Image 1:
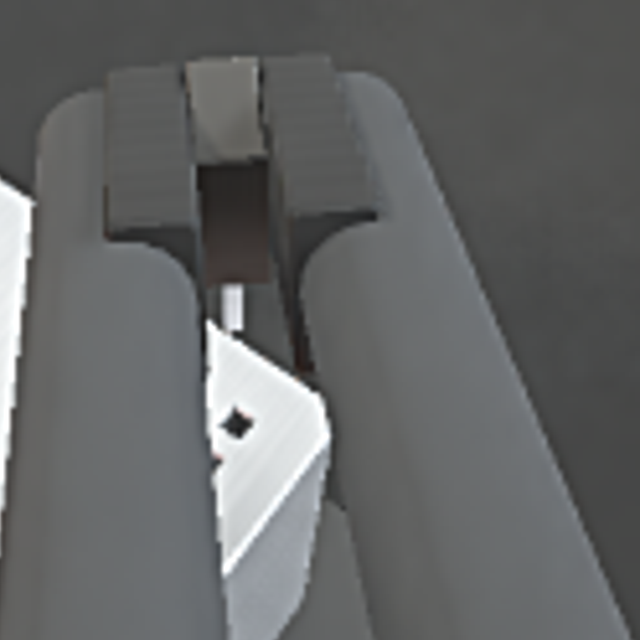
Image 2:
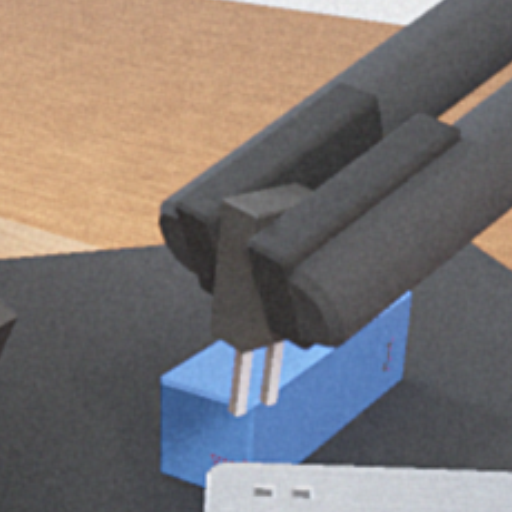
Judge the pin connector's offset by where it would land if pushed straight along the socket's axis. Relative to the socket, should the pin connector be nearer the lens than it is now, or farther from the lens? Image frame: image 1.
Nearer
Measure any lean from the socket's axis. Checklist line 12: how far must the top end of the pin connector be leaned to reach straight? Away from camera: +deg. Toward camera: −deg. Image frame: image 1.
2°
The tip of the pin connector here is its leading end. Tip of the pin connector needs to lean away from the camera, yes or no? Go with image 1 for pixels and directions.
No
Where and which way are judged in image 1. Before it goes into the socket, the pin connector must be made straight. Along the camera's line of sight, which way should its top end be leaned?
Away from the camera
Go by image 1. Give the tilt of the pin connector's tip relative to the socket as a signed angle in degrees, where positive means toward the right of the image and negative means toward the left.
+4°
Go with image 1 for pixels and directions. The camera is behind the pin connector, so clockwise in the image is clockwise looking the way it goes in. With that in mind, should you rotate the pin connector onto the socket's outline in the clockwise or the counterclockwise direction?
Rotate it in the clockwise direction.
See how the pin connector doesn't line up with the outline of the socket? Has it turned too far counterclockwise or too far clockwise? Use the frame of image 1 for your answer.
counterclockwise
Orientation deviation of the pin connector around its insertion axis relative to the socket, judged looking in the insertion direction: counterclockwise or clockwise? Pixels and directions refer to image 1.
counterclockwise
